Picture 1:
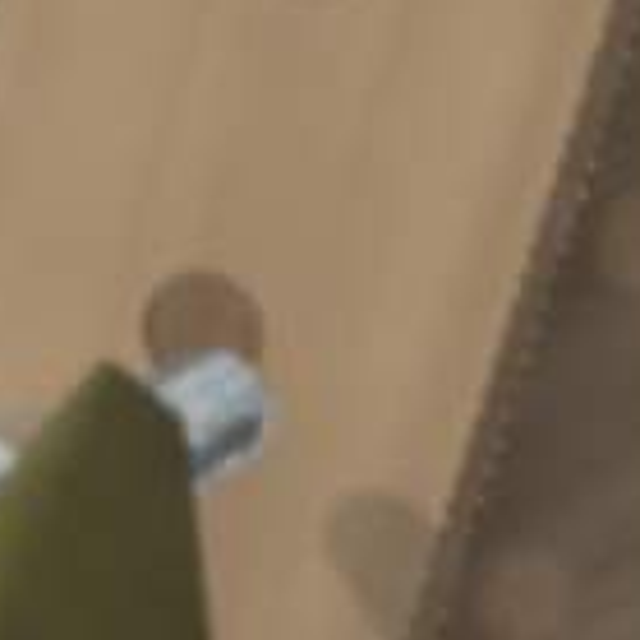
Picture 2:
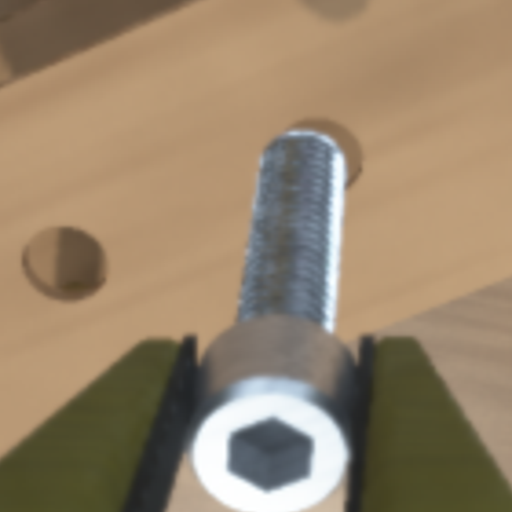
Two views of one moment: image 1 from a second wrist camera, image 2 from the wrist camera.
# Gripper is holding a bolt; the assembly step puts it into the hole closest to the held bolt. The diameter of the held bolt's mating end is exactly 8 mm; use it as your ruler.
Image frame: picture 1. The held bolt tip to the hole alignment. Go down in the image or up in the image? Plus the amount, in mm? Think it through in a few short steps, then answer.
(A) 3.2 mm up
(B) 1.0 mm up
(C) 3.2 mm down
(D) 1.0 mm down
Tip at (216, 408), hole at (203, 333)
Gap along the axis ≈ 9.2 mm
Pushed straight in, it lands at (256, 380)
Its miss has a component of 46.6 px down in the image
Scale that way ≈ 14.42 px/mm
Offset = 46.6 / 14.42 = 3.2 mm
Answer: A
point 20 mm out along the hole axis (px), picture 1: (104, 391)
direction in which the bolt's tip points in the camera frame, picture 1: [0.21, -0.26, 0.94]
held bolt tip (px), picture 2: (302, 164)
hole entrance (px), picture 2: (318, 157)
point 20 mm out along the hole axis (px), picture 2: (290, 280)
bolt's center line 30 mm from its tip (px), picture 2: (276, 397)
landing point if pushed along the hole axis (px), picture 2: (315, 113)
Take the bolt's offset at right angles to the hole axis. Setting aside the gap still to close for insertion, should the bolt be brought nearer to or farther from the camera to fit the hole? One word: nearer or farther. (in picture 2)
farther
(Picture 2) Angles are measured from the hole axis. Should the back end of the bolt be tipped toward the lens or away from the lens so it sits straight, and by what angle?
Toward the lens, 3°
